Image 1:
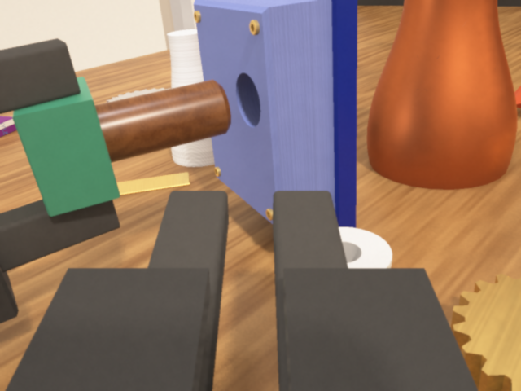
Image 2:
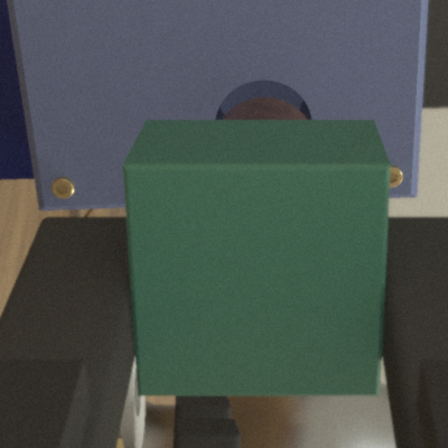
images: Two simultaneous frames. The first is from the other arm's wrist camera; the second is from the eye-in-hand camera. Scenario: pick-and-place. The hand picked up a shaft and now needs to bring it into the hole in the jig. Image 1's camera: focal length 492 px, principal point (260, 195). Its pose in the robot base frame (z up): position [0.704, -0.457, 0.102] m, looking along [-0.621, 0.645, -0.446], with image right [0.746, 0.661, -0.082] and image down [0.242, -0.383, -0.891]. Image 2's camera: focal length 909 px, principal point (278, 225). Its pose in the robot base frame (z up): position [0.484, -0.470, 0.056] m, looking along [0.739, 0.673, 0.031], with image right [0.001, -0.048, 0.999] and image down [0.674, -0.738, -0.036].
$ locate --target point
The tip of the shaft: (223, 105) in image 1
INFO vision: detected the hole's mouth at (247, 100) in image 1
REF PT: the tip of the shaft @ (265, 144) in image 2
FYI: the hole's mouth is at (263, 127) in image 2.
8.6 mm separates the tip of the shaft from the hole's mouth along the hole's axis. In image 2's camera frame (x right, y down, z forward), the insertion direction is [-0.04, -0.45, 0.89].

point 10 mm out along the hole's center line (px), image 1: (219, 106)
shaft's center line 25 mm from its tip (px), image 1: (146, 124)
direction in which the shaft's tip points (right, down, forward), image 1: [0.92, -0.27, 0.28]
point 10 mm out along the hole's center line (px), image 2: (265, 148)
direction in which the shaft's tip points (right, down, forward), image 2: [0.00, -0.36, 0.93]
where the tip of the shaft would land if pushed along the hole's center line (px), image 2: (263, 126)
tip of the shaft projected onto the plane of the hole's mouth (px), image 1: (247, 100)
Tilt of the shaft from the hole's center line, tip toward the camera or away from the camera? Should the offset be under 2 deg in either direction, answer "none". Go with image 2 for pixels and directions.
away
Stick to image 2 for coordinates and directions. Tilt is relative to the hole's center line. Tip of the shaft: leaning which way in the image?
Right
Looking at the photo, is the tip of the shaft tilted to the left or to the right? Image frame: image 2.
To the right.
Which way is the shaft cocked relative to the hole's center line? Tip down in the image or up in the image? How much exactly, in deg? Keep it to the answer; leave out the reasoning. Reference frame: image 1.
0.6 deg up
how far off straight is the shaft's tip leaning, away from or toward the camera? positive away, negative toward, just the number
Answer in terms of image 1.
-6.2°
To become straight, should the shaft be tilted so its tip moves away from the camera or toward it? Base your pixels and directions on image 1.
It should be tilted so its tip moves away from the camera.
